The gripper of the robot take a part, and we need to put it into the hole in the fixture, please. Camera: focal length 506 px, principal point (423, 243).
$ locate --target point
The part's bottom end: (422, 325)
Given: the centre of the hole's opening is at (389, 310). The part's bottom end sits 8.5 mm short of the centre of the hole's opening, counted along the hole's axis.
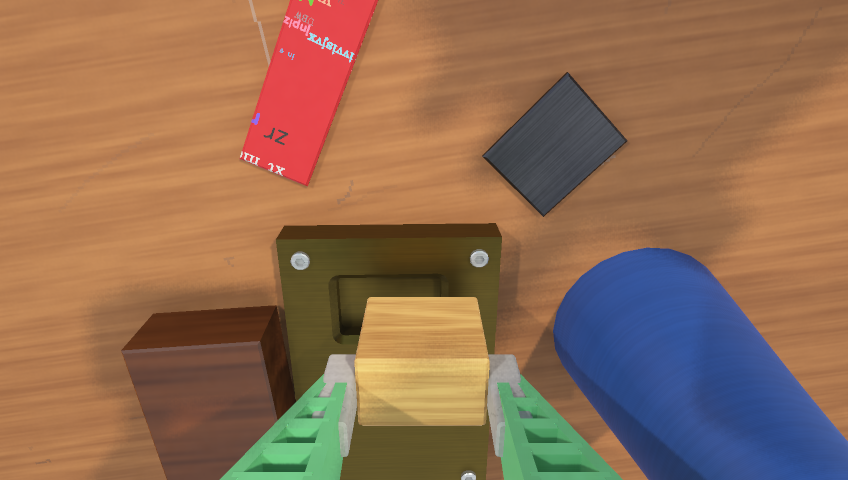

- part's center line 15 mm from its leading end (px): (422, 362)
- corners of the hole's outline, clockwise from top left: (335, 281), (441, 279), (441, 337), (339, 339)
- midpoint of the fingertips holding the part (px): (422, 368)
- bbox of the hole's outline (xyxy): [335, 279, 441, 339]
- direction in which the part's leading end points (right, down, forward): [0.00, -0.38, 0.92]
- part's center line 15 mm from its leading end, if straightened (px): (424, 363)
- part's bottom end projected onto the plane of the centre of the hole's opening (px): (421, 307)
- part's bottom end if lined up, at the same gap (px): (388, 328)
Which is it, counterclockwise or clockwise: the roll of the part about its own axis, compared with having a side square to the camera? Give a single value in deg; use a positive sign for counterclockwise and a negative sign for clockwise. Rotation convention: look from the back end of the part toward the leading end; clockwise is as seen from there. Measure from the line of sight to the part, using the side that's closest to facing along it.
0
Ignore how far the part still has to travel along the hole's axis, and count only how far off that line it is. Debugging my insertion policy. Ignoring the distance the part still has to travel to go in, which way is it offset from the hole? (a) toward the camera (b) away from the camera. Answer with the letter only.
a
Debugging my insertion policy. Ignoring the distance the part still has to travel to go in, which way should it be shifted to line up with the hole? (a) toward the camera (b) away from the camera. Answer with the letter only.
b
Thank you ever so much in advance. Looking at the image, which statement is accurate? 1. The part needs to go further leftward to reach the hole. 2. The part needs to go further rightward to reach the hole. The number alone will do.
1
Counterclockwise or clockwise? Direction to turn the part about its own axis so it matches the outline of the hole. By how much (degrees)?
0°
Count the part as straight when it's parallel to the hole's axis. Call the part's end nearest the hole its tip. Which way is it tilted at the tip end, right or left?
right
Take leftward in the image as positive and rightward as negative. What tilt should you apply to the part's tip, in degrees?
2°
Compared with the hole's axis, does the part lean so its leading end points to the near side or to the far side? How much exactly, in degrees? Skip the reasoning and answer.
1° to the far side
